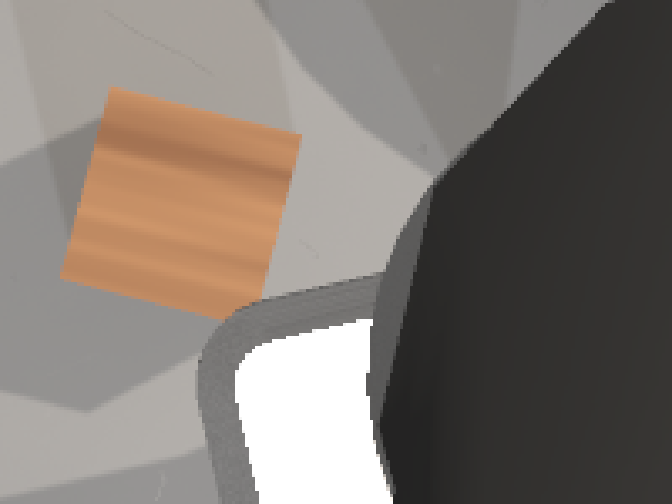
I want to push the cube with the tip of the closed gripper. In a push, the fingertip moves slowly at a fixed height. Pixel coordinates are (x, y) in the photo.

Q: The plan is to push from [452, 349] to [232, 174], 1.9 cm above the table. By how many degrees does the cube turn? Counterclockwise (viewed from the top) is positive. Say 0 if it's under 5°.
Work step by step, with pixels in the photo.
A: In the photo, it goes mostly left.
The center of mass is at [185, 211].
The push's line passes above the center of mass.
Pushing left, above the center of mass, turns it counterclockwise.
Answer: 27
